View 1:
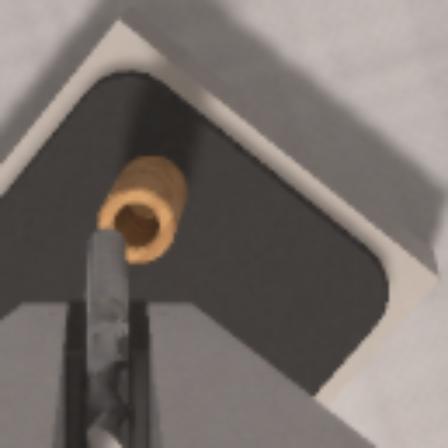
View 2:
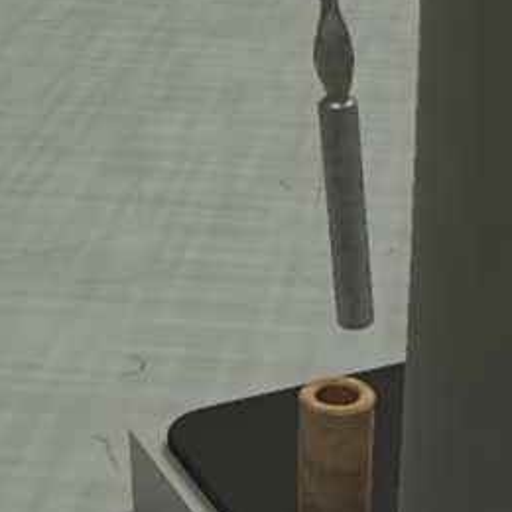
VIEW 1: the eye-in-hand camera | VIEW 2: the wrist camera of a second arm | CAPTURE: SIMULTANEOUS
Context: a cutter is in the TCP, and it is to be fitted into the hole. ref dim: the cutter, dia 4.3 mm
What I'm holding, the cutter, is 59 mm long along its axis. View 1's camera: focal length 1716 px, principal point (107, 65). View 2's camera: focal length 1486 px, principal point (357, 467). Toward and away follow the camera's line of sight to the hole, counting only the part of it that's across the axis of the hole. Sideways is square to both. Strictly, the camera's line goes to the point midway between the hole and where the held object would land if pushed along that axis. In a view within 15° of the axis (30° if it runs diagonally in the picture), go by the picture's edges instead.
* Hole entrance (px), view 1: (136, 225)
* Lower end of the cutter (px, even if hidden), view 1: (107, 245)
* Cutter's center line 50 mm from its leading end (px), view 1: (107, 406)
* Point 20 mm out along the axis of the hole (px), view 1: (115, 272)
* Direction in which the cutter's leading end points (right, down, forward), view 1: [0.00, -0.17, 0.99]
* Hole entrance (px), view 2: (337, 393)
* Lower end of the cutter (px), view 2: (356, 324)
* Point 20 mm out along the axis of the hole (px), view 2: (341, 239)
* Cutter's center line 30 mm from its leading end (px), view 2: (334, 66)
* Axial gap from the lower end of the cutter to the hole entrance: 0.0099 m
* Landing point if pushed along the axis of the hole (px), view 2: (353, 397)
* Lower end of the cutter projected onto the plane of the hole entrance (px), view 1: (117, 224)

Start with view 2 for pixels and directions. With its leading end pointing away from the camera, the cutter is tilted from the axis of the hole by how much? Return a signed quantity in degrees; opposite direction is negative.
-3

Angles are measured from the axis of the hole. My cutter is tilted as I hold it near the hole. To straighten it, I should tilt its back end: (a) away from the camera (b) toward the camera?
b

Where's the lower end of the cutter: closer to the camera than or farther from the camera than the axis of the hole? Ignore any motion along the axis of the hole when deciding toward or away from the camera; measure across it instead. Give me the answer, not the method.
Closer

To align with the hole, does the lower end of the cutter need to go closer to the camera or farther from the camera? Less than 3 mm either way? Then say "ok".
ok

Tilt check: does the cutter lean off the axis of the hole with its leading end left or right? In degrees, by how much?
Right, 6°
